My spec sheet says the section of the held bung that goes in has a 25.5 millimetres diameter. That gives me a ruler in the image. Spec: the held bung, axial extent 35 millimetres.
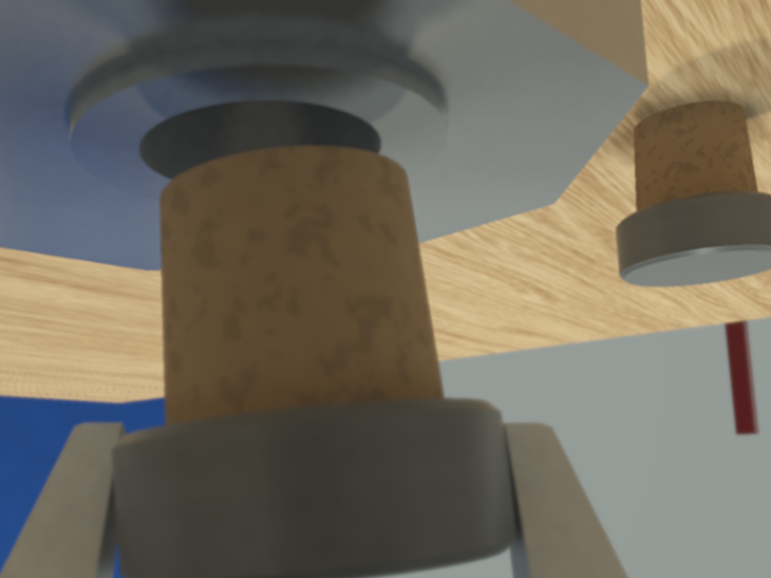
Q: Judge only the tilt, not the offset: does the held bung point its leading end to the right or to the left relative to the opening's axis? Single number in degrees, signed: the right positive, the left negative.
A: -3
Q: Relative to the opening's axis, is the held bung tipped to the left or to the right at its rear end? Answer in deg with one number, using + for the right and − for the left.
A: 3
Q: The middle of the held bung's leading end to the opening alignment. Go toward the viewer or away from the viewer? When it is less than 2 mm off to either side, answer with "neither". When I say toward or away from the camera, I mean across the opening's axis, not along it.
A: Away
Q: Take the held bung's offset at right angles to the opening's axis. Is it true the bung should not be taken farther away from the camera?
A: No
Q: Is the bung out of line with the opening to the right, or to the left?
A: right
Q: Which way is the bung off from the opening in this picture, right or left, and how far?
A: Right, 2 mm
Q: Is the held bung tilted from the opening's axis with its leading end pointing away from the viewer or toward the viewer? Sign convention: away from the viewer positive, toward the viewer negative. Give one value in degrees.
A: 0
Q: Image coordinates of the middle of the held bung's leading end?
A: (284, 194)
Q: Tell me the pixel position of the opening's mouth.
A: (261, 152)
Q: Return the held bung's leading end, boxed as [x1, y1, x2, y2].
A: [160, 145, 407, 232]
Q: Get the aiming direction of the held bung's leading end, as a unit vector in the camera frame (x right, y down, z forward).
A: [-0.10, -0.99, 0.12]
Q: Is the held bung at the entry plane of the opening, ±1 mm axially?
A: No
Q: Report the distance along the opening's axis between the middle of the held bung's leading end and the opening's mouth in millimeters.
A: 8 mm
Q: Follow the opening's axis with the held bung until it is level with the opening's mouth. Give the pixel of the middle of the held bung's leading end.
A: (281, 118)
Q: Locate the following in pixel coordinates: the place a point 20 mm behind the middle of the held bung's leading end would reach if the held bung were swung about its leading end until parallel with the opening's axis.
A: (293, 401)
